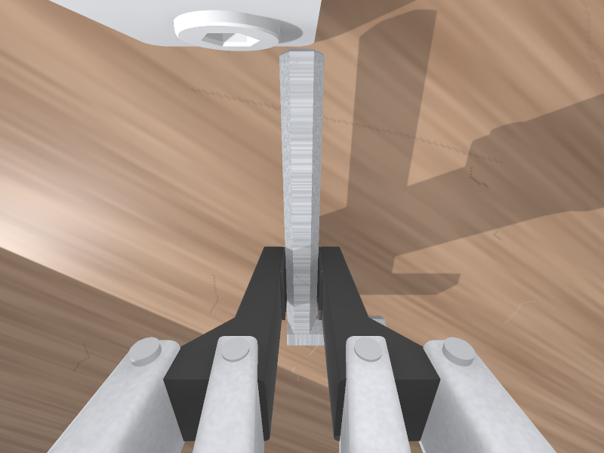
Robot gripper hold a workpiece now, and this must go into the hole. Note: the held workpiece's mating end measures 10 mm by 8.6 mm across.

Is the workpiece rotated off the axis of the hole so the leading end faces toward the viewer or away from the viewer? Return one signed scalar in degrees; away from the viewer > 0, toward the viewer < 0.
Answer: 0
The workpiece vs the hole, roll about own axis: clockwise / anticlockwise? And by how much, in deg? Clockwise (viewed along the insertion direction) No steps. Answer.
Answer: 0 degrees
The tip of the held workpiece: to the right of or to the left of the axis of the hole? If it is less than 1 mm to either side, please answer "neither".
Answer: right
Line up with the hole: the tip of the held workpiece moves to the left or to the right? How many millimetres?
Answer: left, 15 mm
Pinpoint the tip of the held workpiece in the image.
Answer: (301, 52)
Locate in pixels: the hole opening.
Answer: (230, 40)
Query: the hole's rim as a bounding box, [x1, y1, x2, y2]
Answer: [205, 34, 254, 45]
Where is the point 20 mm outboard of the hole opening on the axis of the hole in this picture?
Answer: (239, 140)
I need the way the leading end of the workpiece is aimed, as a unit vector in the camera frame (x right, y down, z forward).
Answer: [0.00, -0.91, -0.42]
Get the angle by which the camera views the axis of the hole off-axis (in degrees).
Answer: 78 degrees
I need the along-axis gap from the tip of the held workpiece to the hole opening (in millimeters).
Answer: 2 mm
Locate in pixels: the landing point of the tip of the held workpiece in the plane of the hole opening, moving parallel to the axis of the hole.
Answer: (301, 42)
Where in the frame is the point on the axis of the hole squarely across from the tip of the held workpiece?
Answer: (231, 50)
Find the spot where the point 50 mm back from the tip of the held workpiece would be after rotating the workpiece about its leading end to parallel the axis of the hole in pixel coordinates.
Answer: (301, 252)
